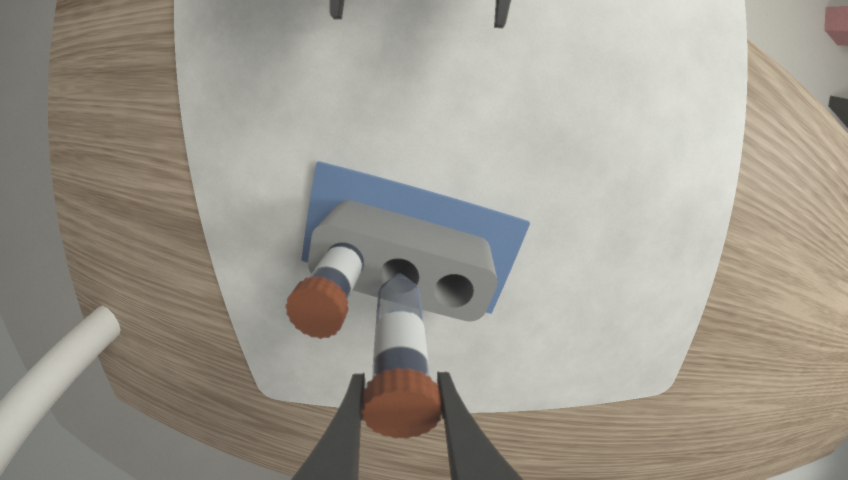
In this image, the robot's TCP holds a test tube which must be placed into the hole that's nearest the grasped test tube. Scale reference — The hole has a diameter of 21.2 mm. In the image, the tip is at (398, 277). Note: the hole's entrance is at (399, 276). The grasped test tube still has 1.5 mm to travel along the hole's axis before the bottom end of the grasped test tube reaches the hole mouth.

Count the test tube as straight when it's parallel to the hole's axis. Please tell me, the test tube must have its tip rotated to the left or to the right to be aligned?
To the right.
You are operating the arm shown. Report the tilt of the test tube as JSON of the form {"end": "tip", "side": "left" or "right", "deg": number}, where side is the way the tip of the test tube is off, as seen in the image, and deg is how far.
{"end": "tip", "side": "left", "deg": 8}
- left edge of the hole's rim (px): (380, 270)
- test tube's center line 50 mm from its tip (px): (399, 338)
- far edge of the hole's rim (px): (394, 292)
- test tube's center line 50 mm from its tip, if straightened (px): (383, 336)
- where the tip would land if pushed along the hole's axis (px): (399, 276)
